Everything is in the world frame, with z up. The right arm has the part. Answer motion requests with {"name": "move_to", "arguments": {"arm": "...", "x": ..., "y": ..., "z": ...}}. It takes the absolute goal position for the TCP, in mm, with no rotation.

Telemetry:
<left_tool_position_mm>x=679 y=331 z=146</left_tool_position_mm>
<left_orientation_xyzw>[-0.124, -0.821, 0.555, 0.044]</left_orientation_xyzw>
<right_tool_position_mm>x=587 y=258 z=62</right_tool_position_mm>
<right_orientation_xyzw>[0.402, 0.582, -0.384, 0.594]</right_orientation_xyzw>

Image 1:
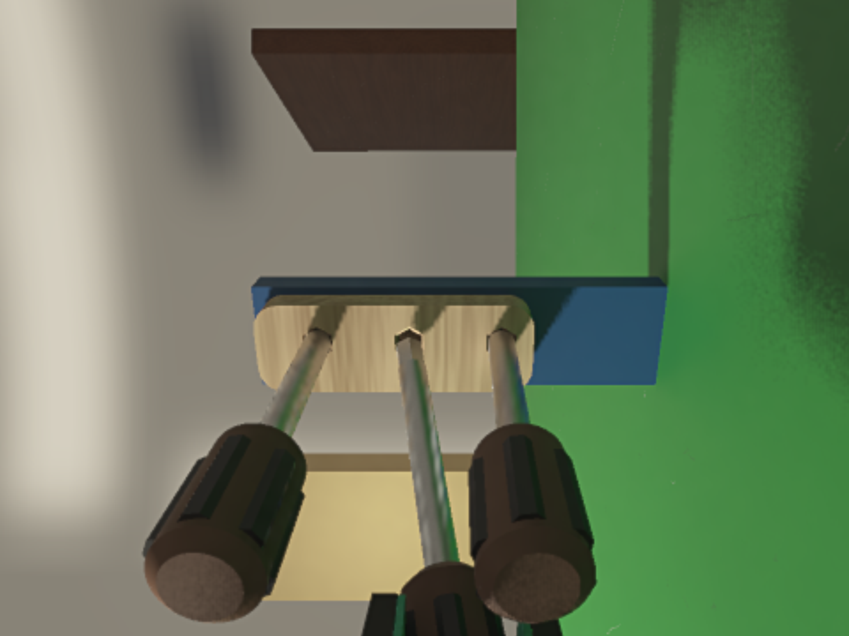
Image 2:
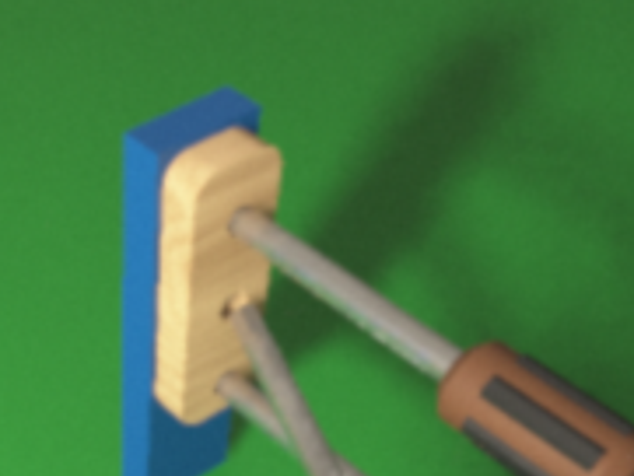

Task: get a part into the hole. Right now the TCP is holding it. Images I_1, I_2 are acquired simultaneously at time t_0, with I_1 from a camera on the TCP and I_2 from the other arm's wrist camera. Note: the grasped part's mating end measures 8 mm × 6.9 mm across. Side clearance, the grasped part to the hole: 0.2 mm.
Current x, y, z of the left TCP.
x=679 y=331 z=146

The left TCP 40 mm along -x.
{"name": "move_to", "arguments": {"arm": "left", "x": 639, "y": 331, "z": 146}}
